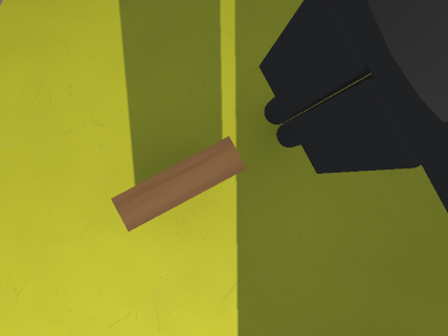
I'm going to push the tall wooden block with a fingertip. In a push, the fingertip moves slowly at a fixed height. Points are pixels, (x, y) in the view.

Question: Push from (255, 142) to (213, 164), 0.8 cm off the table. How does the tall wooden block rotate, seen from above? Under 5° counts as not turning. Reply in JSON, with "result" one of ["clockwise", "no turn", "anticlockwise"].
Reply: {"result": "no turn"}
